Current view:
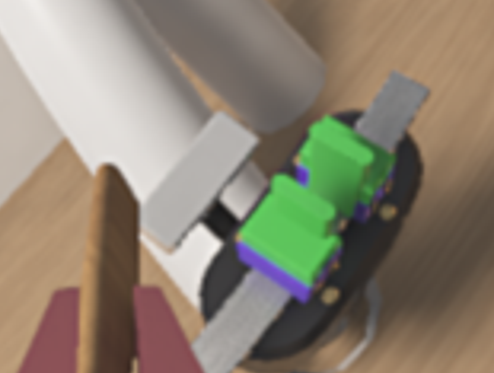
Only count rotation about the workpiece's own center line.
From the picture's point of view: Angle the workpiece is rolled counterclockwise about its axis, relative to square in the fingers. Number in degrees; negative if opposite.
28
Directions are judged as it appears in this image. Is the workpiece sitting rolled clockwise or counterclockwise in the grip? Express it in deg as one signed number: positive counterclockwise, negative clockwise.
28
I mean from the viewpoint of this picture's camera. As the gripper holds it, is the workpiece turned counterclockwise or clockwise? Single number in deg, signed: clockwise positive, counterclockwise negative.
-28
